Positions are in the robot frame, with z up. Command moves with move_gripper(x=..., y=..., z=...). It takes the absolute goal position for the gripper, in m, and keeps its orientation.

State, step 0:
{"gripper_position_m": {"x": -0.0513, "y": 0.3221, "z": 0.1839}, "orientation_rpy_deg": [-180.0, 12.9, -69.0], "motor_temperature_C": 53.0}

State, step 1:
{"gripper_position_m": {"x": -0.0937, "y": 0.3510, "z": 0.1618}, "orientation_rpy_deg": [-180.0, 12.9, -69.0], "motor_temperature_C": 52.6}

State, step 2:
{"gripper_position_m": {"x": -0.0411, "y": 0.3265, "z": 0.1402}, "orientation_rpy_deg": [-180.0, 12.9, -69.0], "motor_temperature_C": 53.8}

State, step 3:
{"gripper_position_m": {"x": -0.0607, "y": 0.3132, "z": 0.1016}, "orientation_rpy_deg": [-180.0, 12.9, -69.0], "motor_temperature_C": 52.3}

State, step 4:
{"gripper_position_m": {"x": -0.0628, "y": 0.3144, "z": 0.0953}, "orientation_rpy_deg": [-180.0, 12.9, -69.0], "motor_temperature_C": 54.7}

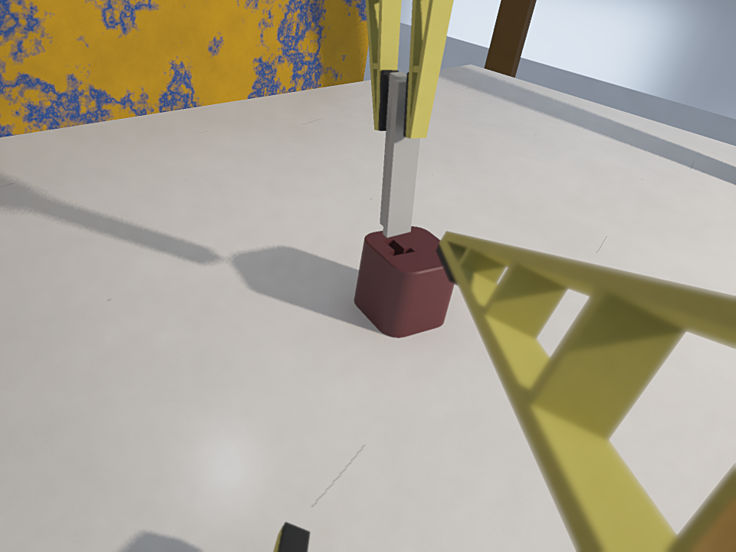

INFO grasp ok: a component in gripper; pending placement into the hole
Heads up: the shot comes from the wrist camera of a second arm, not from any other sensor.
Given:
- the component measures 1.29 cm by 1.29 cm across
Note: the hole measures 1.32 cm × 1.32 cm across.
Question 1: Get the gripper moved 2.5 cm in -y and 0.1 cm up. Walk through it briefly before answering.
Now at {"x": -0.0628, "y": 0.3144, "z": 0.0953}
Move by {"x": 0.0000, "y": -0.0250, "z": 0.0010}
x: -0.0628 + 0.0000 = -0.0628
y: 0.3144 - 0.0250 = 0.2894
z: 0.0953 + 0.0010 = 0.0963
=> move_gripper(x=-0.0628, y=0.2894, z=0.0963)

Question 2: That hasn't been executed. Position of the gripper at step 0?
{"x": -0.0513, "y": 0.3221, "z": 0.1839}
